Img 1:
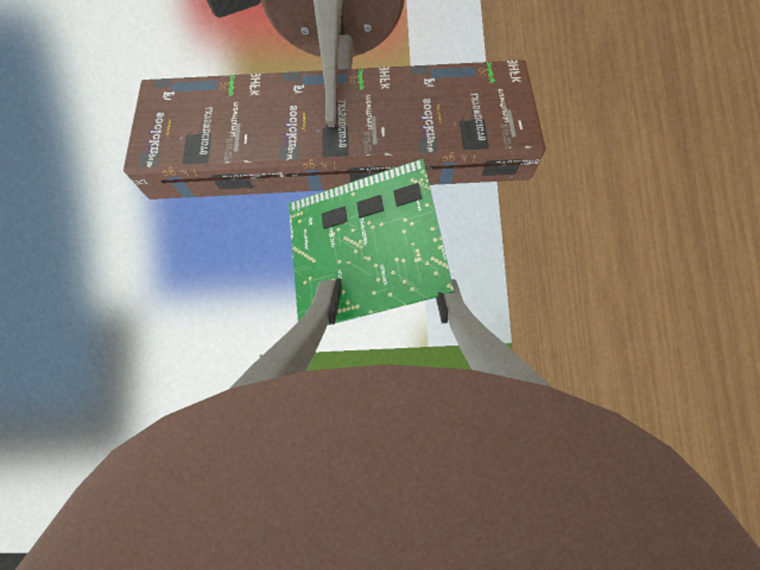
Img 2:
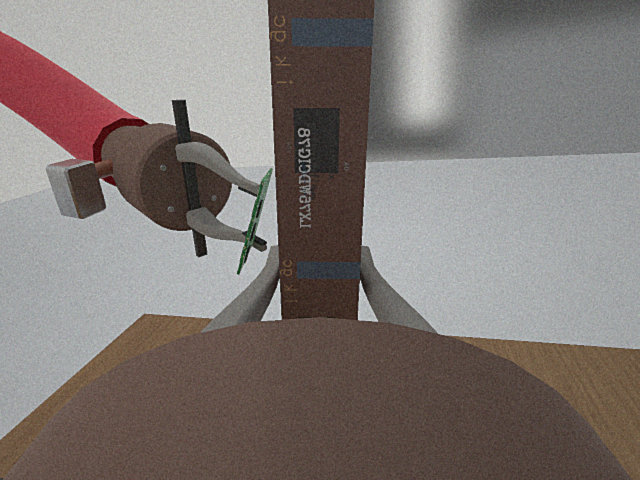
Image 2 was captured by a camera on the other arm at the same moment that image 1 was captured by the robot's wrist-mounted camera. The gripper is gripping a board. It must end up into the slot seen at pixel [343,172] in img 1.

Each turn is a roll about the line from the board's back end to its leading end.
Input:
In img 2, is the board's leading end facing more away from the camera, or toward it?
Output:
Toward
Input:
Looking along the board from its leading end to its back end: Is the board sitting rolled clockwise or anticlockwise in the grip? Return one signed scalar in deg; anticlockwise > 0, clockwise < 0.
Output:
-17
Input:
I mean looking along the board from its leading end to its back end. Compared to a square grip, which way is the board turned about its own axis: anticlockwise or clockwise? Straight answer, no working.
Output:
Clockwise
